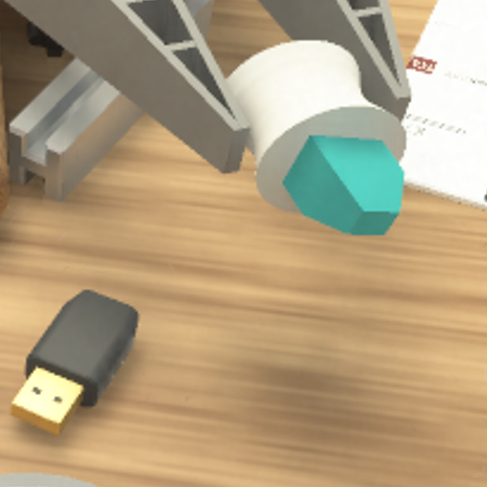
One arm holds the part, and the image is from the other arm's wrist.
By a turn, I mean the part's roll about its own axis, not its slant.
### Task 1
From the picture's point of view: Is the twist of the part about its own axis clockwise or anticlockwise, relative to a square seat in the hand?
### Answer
clockwise
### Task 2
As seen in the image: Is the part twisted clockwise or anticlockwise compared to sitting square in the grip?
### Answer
clockwise
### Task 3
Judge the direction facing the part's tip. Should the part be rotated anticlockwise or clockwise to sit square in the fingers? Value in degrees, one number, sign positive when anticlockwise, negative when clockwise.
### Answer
16
